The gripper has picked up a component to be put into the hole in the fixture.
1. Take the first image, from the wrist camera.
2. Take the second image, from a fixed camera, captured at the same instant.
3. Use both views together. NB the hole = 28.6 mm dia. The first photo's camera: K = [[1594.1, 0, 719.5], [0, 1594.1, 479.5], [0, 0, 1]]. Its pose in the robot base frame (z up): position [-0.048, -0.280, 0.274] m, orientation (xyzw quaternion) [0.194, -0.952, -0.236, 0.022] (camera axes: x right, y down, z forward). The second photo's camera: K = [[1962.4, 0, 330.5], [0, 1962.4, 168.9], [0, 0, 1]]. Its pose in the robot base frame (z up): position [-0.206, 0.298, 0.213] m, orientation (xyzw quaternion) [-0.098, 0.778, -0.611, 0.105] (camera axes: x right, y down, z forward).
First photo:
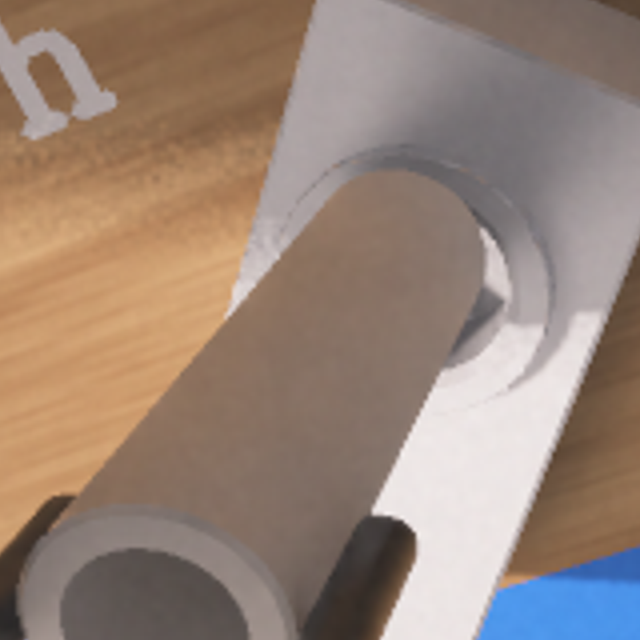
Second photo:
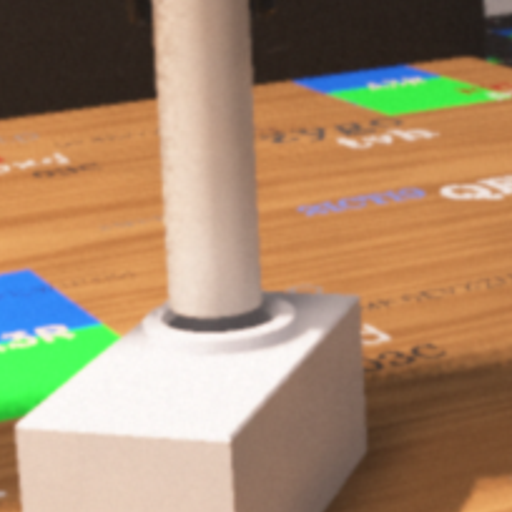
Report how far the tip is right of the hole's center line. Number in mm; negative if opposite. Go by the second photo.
-1.1
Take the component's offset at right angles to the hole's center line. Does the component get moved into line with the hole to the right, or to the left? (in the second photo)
right
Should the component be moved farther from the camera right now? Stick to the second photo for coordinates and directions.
No
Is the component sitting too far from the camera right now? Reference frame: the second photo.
Yes
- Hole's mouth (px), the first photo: (412, 289)
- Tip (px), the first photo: (400, 253)
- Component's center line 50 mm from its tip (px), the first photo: (308, 395)
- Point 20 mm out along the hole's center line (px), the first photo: (380, 340)
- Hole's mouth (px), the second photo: (220, 315)
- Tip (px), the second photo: (215, 303)
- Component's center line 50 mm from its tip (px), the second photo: (206, 125)
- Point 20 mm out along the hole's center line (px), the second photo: (216, 244)
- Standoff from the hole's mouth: 1.6 mm
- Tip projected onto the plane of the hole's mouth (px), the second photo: (216, 308)
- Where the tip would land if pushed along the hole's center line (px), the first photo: (402, 250)
